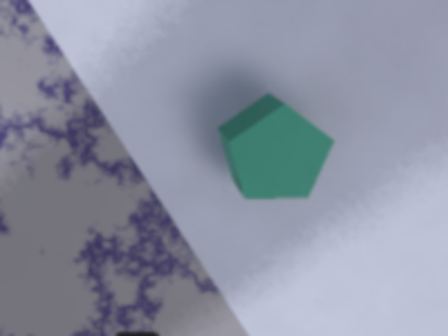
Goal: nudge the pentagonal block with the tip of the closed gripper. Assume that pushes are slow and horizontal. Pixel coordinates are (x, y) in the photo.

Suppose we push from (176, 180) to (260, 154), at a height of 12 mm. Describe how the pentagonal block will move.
It slides along with almost no turn.

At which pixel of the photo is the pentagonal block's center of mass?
(272, 149)

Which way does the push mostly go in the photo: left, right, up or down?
right
